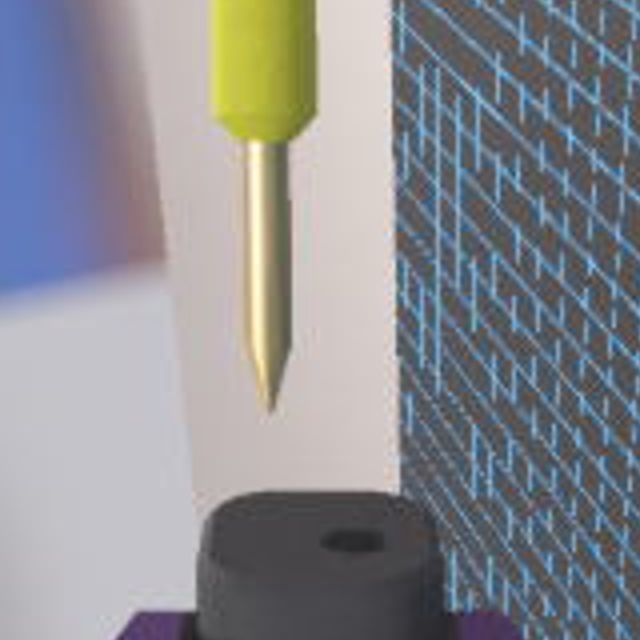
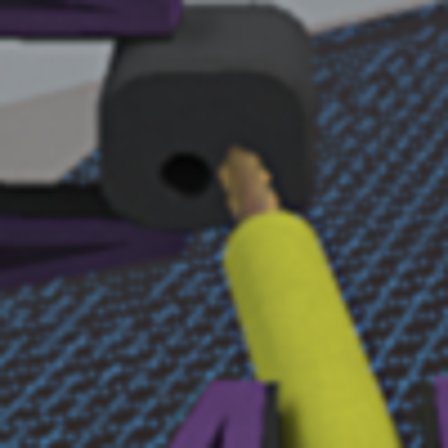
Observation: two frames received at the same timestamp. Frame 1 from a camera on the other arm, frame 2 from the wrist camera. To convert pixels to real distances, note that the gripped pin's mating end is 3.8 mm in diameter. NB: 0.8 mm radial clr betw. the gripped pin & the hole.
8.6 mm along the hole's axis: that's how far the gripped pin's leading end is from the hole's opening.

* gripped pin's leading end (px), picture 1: (269, 414)
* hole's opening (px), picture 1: (355, 541)
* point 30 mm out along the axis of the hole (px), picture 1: (358, 152)
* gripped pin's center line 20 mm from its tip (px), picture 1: (266, 158)
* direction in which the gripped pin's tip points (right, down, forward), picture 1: [0.01, 0.99, 0.12]
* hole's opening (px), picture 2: (185, 176)
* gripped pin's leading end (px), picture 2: (233, 148)
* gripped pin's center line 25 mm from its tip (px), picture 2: (275, 266)
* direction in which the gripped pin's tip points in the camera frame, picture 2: [-0.15, -0.38, 0.91]
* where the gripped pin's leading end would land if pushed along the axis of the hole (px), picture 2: (237, 113)
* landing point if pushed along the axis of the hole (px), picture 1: (270, 516)

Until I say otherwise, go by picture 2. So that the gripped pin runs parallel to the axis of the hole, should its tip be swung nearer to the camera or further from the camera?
nearer

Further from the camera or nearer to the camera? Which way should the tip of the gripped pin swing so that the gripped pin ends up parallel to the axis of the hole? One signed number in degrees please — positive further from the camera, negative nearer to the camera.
-2

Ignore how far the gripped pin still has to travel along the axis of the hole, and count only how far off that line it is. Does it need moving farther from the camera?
Yes.

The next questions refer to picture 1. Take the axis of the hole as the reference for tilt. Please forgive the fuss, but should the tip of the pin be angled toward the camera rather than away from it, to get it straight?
No
